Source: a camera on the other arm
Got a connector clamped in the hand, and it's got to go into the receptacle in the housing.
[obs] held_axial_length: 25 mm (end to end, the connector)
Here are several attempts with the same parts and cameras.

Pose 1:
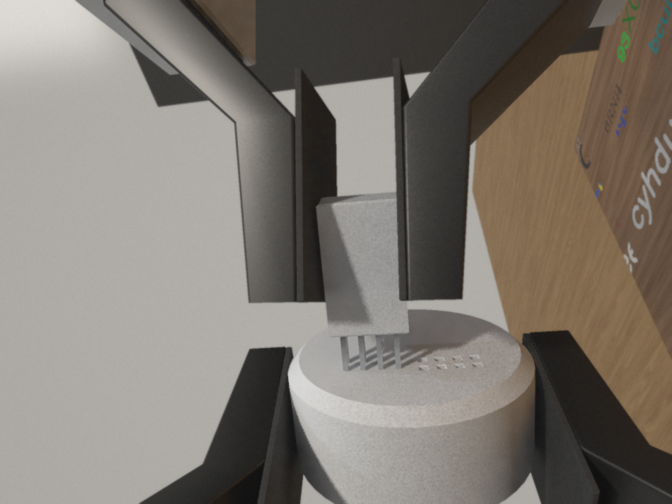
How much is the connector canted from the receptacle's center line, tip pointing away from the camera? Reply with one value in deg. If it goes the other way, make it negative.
0

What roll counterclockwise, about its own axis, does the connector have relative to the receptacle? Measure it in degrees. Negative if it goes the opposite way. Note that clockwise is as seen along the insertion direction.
-1

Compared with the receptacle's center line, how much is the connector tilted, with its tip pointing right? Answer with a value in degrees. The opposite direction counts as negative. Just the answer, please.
0

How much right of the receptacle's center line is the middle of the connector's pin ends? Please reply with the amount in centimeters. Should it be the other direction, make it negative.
-1.1

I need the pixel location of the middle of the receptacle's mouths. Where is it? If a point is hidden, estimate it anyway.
[449, 362]

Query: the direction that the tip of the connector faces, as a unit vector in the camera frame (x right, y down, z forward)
[0.09, 0.96, 0.25]

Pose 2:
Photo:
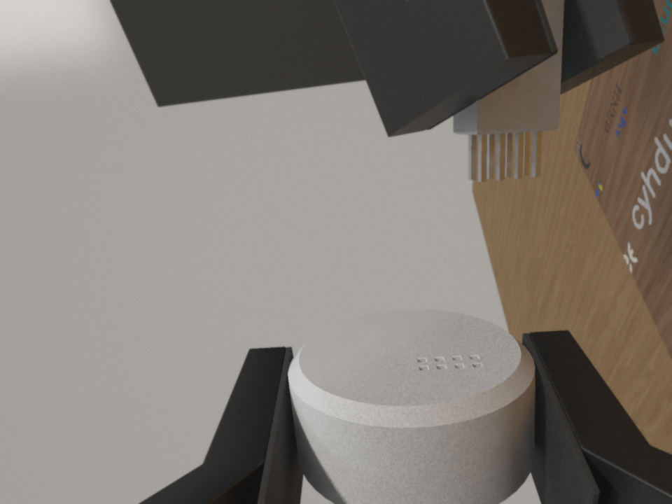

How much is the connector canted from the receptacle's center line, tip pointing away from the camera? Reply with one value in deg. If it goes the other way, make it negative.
-2

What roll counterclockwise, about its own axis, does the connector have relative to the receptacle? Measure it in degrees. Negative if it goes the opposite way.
18

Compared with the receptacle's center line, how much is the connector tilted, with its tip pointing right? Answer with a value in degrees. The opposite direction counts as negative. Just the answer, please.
-2

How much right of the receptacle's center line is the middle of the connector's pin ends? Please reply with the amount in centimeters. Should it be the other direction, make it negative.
0.8

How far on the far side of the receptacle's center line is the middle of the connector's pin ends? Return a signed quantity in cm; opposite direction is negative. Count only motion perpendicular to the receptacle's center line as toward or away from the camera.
-0.1

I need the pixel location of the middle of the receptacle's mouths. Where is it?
[449, 362]

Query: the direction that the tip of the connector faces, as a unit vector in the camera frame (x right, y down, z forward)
[0.05, 0.97, 0.23]

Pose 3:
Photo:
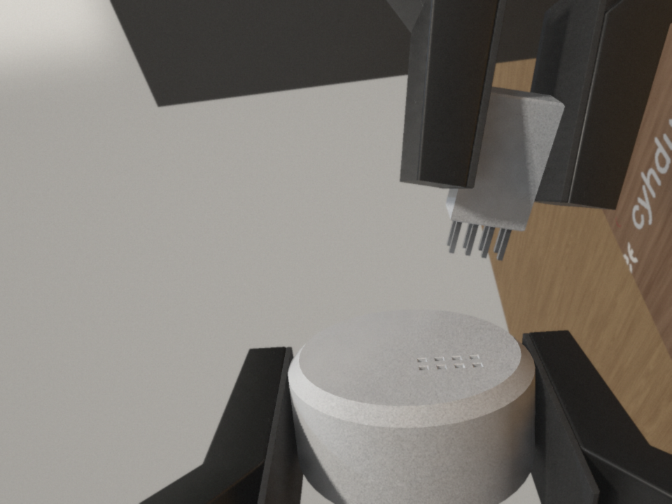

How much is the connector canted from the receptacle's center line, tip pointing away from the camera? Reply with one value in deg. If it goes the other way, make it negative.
10

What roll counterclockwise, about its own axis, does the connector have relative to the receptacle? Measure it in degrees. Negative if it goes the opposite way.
0

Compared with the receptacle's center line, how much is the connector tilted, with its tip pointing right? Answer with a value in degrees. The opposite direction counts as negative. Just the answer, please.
-15

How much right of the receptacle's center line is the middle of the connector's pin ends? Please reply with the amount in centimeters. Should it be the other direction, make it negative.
0.4

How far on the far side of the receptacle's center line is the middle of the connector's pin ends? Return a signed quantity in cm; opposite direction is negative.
1.2

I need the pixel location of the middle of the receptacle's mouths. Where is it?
[449, 362]

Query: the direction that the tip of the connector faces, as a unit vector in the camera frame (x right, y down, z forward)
[-0.14, 0.88, 0.45]

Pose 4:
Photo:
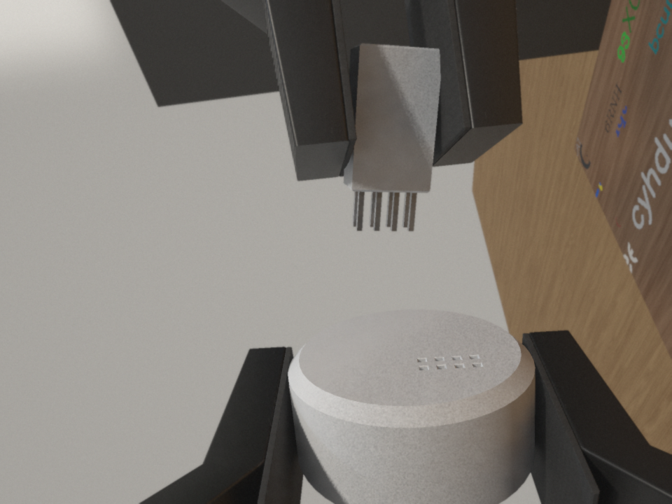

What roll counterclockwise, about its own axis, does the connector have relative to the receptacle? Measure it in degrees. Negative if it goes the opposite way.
13

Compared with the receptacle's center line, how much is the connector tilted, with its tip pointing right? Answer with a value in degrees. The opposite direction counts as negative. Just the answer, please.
-8

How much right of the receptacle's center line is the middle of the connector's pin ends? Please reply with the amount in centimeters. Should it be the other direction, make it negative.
-0.8

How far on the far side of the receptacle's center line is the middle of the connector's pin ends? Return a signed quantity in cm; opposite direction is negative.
0.4

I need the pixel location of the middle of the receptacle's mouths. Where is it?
[449, 362]

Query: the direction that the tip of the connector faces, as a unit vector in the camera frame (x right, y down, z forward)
[-0.05, 0.96, 0.26]

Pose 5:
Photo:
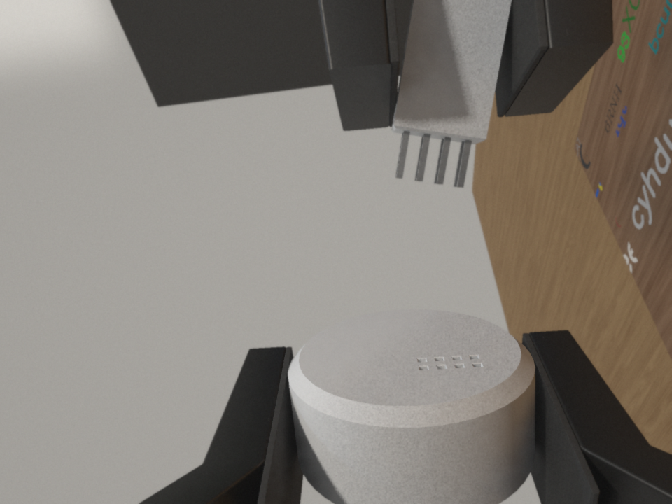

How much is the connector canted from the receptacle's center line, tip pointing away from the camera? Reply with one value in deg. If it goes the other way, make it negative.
-9

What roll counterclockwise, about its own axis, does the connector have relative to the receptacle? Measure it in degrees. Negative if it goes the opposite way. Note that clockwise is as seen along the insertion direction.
0

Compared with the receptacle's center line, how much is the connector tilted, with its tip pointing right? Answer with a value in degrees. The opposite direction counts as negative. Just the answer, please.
-12

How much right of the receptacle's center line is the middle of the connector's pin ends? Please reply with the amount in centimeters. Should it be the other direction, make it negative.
-0.2

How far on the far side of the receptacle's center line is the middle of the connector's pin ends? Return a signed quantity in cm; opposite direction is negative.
-0.4

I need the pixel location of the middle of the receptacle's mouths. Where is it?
[449, 362]

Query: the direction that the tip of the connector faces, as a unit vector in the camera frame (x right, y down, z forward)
[-0.15, 0.98, 0.13]

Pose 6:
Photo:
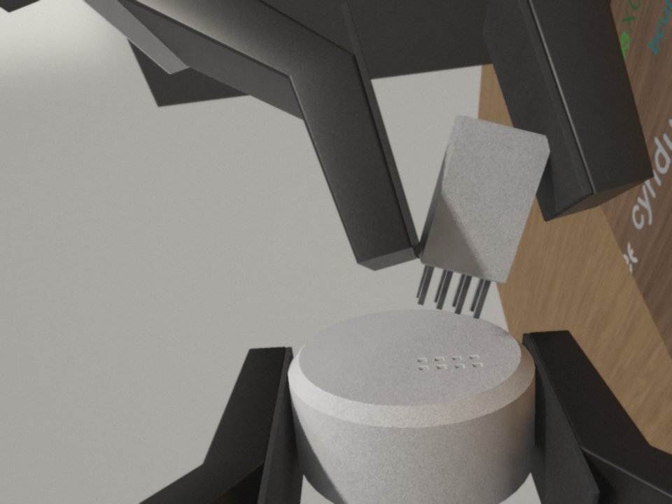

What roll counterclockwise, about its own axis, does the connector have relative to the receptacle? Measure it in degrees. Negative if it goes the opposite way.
0

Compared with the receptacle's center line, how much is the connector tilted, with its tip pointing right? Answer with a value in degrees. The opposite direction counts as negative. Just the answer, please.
-18

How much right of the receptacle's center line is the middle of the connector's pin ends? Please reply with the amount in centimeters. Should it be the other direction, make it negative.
0.0

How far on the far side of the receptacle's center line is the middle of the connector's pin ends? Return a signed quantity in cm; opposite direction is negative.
-0.3

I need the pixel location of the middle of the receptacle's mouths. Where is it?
[449, 362]

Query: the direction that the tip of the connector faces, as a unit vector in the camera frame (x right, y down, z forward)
[-0.23, 0.94, 0.26]

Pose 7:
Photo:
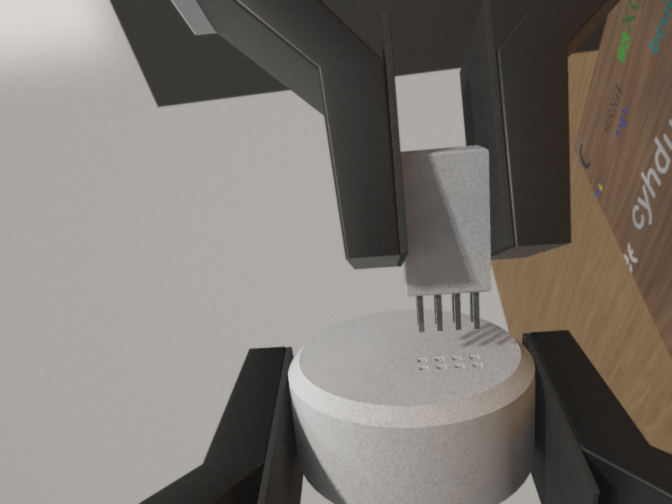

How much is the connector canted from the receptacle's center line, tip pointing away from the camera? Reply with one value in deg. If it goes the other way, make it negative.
0

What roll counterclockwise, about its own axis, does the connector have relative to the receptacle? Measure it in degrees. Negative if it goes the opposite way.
0

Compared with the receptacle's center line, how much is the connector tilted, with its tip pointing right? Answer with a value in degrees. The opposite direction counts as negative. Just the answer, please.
0

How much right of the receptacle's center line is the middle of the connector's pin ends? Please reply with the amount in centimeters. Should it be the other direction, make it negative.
0.0

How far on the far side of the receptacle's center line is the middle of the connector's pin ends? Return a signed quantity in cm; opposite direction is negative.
0.0

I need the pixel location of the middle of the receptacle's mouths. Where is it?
[449, 362]

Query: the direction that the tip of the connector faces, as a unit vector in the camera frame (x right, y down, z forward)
[0.09, 0.96, 0.25]
